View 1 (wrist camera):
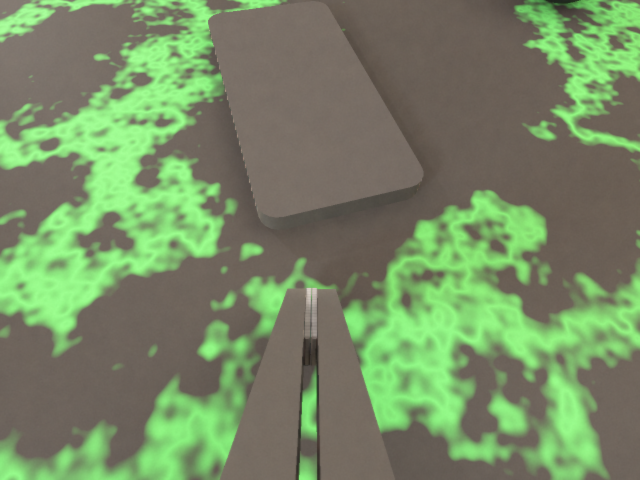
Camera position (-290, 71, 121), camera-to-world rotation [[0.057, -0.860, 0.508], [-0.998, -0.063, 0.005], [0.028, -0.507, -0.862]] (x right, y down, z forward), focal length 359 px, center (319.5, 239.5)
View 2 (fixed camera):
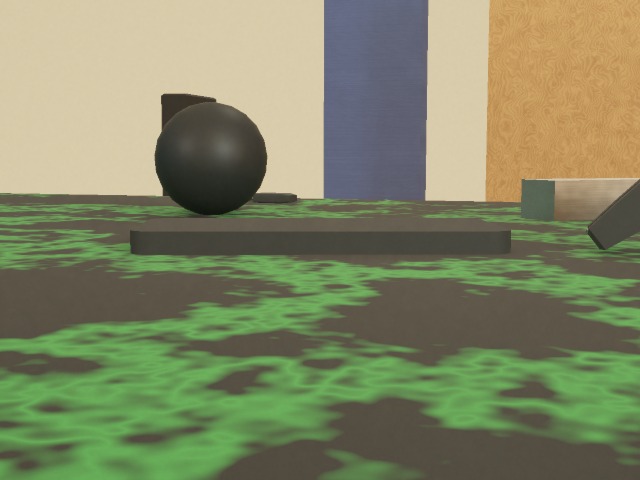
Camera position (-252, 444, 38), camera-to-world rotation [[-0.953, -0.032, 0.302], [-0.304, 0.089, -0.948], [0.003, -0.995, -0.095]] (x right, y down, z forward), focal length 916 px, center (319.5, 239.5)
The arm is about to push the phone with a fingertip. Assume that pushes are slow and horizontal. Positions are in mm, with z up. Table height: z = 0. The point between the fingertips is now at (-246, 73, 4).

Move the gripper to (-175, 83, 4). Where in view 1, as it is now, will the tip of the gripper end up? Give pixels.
(301, 146)

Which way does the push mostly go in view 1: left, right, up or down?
up

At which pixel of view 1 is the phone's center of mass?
(299, 92)

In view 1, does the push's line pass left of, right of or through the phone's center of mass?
Through it

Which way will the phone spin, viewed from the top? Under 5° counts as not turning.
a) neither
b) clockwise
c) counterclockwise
a
